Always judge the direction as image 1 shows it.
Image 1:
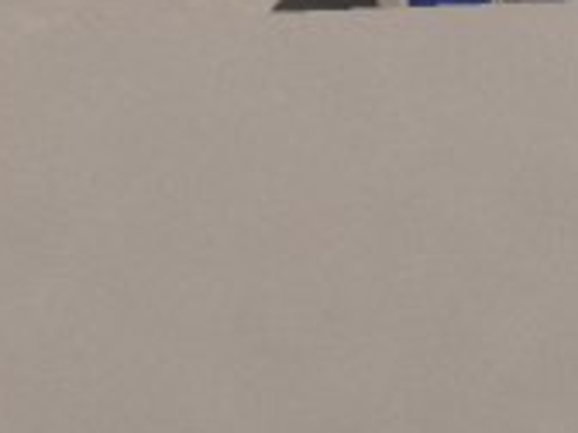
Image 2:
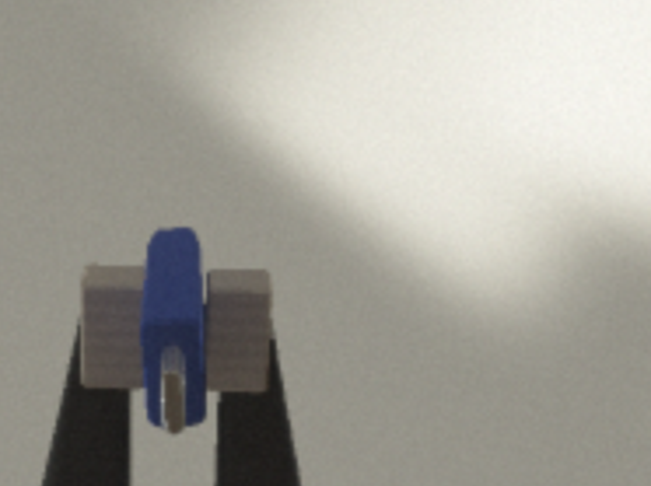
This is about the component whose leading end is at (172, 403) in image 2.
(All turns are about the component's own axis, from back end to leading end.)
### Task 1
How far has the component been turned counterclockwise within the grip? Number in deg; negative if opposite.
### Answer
-5
